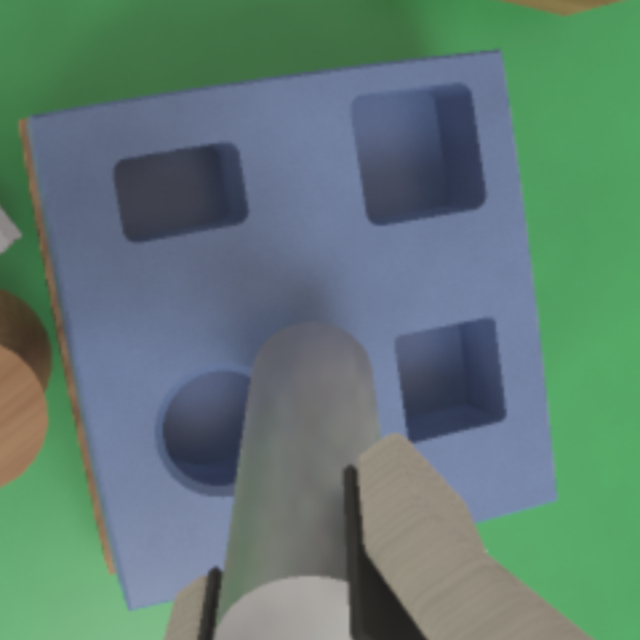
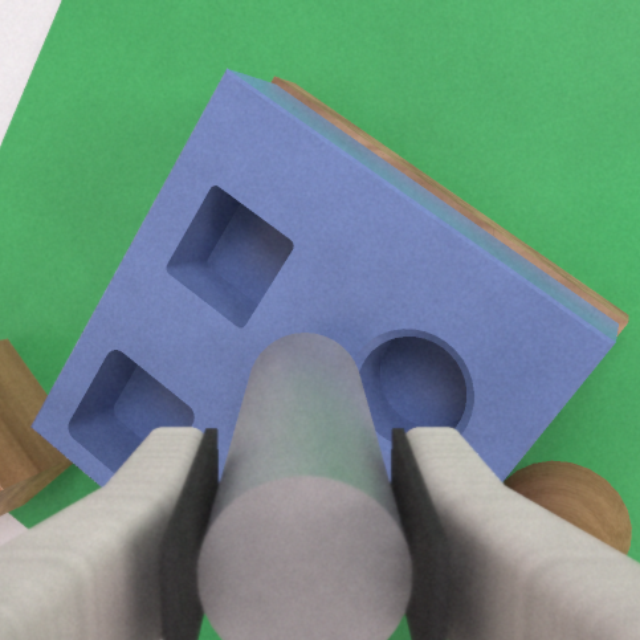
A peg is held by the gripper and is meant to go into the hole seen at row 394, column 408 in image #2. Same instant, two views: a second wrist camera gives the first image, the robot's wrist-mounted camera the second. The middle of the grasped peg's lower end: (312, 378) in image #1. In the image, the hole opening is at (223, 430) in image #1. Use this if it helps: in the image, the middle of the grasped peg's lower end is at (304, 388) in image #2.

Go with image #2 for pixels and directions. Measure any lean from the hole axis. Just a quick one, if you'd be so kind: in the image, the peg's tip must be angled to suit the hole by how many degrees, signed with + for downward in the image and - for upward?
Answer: +2°
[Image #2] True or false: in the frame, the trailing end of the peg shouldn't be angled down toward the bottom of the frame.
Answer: True
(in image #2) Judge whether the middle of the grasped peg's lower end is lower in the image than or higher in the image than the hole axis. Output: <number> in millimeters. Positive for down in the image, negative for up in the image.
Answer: -2.1
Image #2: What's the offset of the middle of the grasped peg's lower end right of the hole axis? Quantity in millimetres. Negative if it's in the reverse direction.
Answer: -20.6
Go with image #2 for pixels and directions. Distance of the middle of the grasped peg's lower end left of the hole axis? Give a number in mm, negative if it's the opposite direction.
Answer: 20.6
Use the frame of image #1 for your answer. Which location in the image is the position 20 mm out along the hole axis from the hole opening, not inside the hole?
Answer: (243, 451)
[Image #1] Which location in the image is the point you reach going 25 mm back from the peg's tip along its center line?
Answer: (311, 430)
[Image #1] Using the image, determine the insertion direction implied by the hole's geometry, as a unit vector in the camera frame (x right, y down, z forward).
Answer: [-0.28, -0.15, 0.95]
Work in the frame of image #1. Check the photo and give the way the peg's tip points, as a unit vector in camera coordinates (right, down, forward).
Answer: [0.00, -0.37, 0.93]
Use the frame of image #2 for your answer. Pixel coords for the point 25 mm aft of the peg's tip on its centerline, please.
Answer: (304, 418)
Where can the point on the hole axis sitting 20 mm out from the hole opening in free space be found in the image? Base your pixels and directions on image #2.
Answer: (384, 413)
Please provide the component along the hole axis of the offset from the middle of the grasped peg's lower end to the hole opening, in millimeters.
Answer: 11.7
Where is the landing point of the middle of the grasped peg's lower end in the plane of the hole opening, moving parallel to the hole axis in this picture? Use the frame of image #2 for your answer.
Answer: (322, 378)
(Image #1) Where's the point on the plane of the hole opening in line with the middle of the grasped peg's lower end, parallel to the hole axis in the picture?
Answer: (297, 369)
